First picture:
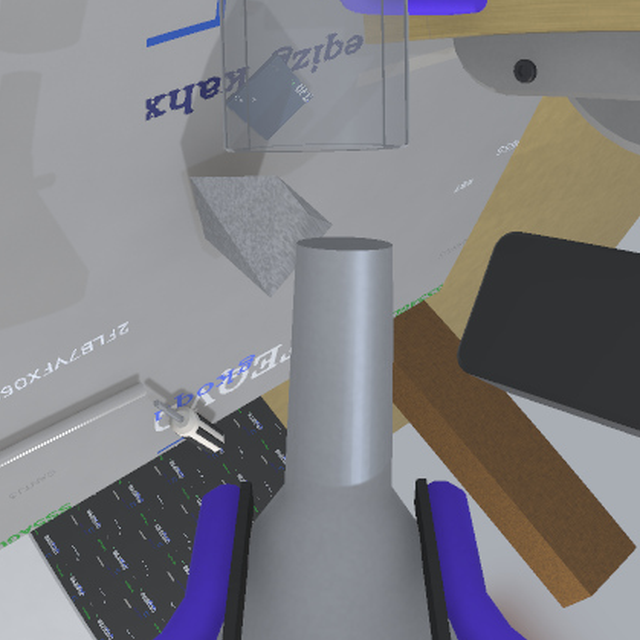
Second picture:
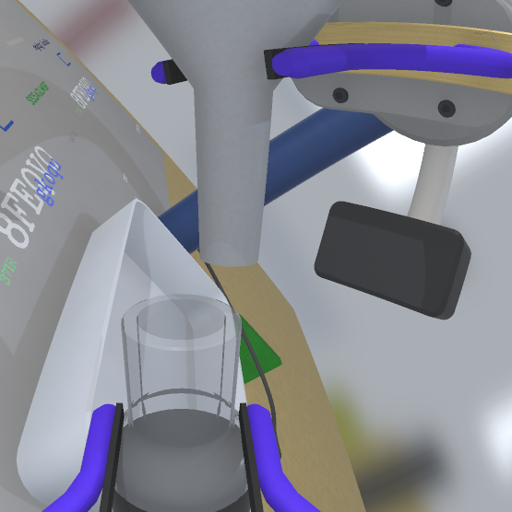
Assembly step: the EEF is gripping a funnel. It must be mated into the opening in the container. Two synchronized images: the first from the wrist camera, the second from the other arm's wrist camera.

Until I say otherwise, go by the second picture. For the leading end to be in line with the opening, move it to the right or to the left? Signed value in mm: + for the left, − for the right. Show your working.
Leading end at [229, 258], opening at [181, 317]
Gap along the axis ≈ 10.1 mm
Pushed straight in, it lands at [226, 308]
Its miss has a component of 44.9 px to the right
Scale that way ≈ 5.46 px/mm
Offset = 44.9 / 5.46 = 8.2 mm
So: +8.2

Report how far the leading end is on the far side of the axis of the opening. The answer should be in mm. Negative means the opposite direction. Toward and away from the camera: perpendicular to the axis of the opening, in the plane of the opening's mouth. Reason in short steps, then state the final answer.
The second picture: leading end at [229, 258], opening at [181, 317]
The first picture: leading end at [344, 243], opening at [316, 147]
Let g be the gap along the axis, d the offset away from the second picture's camera, and s the offset to the right in the second picture
s ≈ 8.2 mm
In the second picture it looks 10.6 mm out along the axis: 0.89 g + 0.45 d - 0.03 s = 10.6
In the first picture it looks 2.8 mm across the axis (right is positive): -0.72 d + 0.69 s = 2.8
Solving: g = 10.2 mm, d = 4.0 mm
So: +4.0

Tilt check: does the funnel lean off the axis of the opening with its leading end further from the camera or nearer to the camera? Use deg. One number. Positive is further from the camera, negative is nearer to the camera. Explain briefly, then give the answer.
Leading end at [229, 258]
30 mm back along its center line: [233, 87]
If it were straight, that would be at [234, 86]
The difference has a component of 0.8 px further from the camera
At about 0.53 px/mm, that's 0.8 / 0.53 = 1.5 mm
Its back end leans asin(1.5 / 30) = 3° that way, so its leading end points nearer to the camera
So: -3
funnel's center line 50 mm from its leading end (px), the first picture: [334, 619]
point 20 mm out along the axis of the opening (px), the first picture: [320, 309]
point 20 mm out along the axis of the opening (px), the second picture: [181, 207]
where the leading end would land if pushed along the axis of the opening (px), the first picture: [343, 150]
